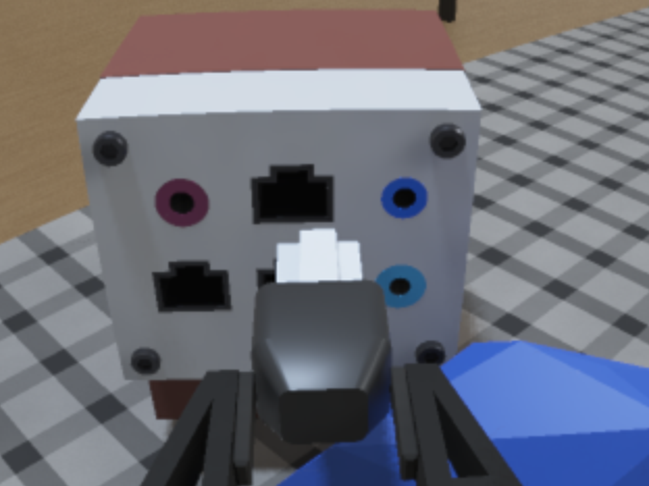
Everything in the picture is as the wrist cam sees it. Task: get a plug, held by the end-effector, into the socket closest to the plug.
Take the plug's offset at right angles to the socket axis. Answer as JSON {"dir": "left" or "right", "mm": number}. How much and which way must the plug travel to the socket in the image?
{"dir": "left", "mm": 4.2}
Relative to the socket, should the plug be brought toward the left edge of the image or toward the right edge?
It should be brought toward the left edge.
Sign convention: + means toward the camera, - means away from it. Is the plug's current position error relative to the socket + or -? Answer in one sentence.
The error is +.
